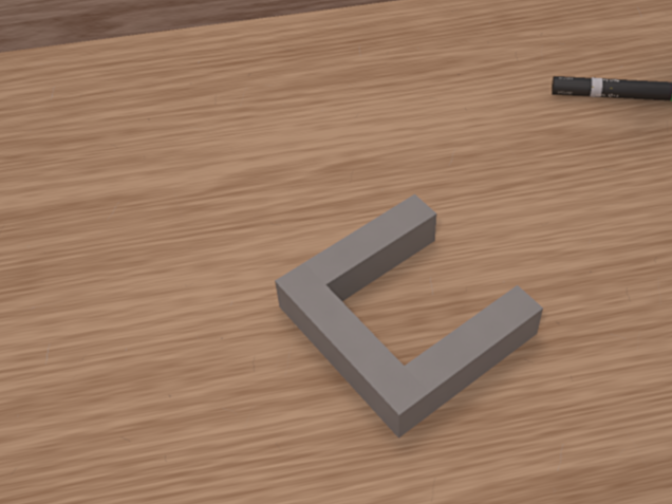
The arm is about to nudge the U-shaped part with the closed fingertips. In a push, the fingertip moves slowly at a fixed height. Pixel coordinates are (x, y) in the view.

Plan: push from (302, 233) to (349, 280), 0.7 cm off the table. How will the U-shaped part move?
It slides along with almost no turn.
